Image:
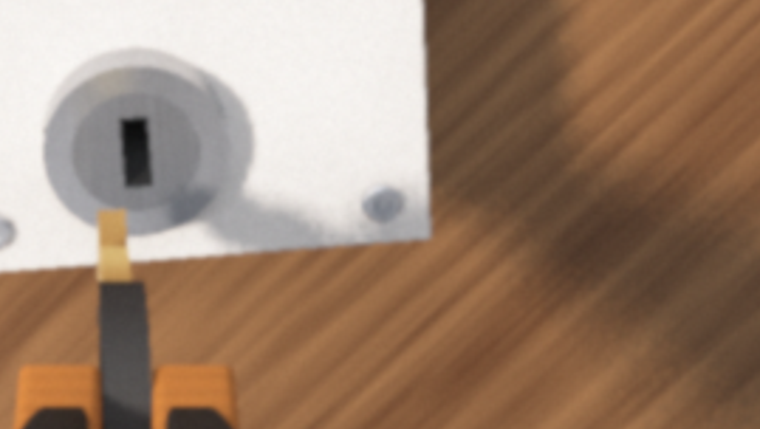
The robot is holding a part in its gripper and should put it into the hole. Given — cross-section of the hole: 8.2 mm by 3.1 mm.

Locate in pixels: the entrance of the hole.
(136, 152)
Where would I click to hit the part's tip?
(110, 229)
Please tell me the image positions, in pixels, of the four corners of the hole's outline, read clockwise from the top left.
(119, 118), (147, 116), (153, 185), (124, 188)
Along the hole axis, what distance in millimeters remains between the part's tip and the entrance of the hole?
11.2 mm
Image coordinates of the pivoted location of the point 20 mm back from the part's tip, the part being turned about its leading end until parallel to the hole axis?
(114, 338)
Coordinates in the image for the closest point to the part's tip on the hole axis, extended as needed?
(139, 203)
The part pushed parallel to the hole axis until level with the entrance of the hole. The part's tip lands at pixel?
(109, 177)
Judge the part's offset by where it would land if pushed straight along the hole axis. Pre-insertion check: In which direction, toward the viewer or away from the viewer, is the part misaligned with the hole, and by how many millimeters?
Away from the viewer, 2.8 mm
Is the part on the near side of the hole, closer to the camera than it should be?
No
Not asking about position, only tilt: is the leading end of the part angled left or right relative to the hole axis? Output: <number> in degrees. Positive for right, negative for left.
-1
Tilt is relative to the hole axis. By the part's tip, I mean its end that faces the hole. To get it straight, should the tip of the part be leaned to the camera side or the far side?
Lean it 5° to the camera side.
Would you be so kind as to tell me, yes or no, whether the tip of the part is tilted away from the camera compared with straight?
Yes
